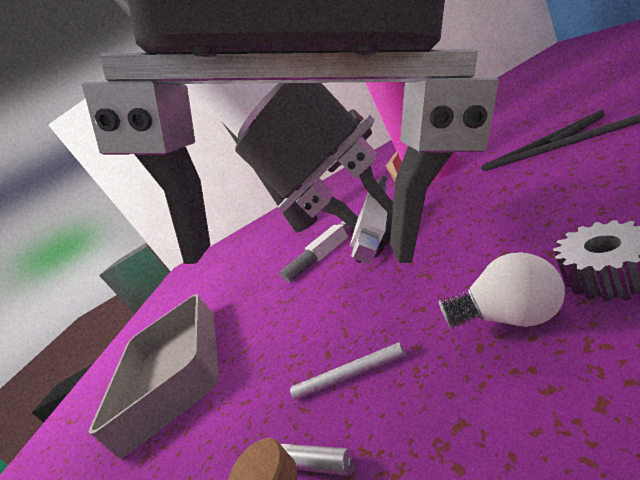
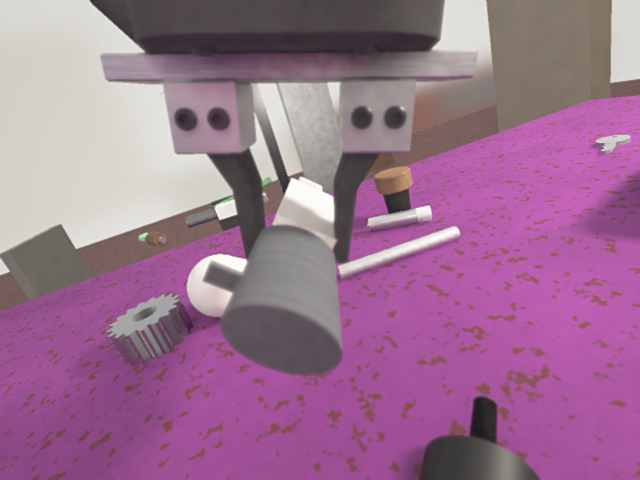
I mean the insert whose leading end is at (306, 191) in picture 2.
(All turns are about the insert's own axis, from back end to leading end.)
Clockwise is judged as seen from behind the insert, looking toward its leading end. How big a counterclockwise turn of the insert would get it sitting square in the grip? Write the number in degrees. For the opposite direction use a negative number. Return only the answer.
+25
